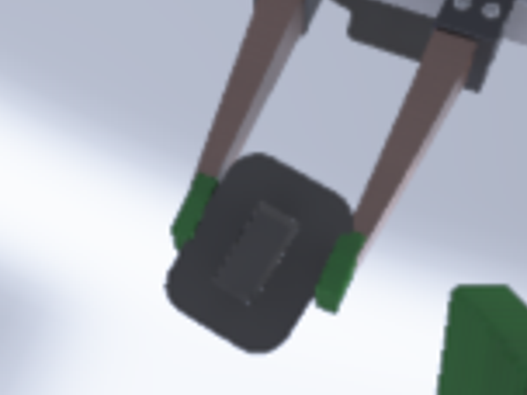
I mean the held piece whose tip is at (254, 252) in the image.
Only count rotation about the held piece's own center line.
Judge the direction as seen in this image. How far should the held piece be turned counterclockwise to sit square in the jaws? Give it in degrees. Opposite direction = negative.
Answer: 9
